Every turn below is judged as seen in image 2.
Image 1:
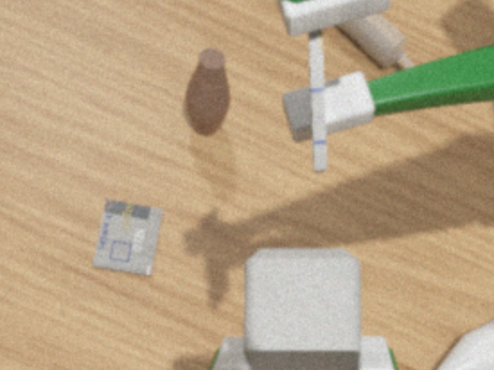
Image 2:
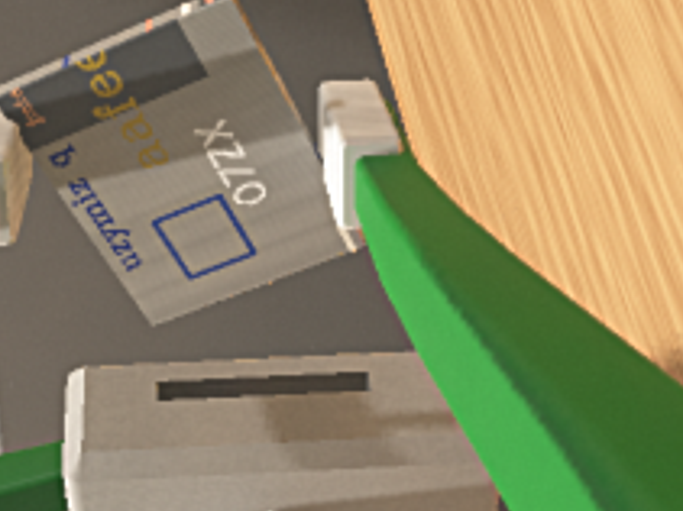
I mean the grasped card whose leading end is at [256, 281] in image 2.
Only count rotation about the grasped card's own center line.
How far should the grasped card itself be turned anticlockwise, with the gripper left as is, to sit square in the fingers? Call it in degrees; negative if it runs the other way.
1
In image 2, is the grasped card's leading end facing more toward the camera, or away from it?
away
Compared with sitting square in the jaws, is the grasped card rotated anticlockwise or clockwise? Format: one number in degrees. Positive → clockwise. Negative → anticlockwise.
1
